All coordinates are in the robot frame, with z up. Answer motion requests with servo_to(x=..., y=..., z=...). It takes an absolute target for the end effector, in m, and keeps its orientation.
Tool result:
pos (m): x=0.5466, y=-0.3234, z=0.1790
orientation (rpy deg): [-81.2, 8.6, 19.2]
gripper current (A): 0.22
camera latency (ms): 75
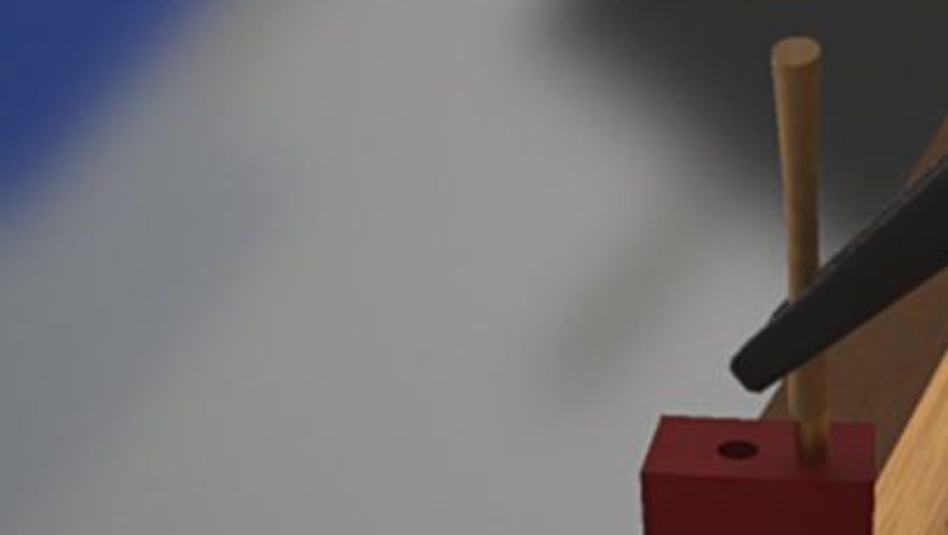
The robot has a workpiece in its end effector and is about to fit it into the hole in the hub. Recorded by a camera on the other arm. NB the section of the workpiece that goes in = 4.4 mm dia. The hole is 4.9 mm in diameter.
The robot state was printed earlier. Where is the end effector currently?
x=0.5466, y=-0.3234, z=0.1790
